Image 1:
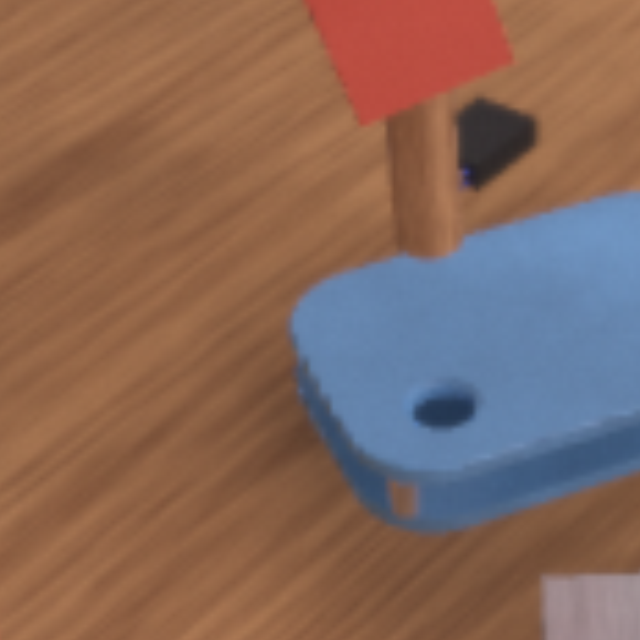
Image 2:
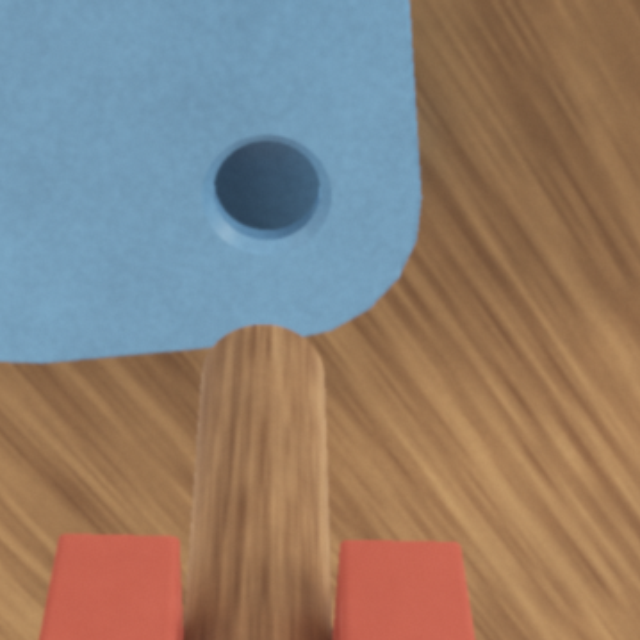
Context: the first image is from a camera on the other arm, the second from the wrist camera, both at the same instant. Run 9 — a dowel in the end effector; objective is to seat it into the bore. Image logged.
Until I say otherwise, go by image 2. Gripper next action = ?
It's lined up and straight, so guide it straight in.
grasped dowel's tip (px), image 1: (429, 239)
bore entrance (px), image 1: (442, 402)
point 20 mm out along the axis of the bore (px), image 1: (434, 301)
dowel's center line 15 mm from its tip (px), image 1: (422, 153)
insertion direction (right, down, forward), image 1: [0.07, 0.67, 0.74]
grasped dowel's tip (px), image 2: (263, 378)
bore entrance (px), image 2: (266, 196)
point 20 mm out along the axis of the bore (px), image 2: (264, 304)
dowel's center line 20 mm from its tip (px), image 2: (260, 530)
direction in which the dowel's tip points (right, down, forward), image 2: [0.01, -0.65, 0.76]
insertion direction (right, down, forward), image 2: [0.01, -0.65, 0.76]
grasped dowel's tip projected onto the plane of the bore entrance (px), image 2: (266, 197)
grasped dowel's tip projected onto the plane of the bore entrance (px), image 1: (442, 402)
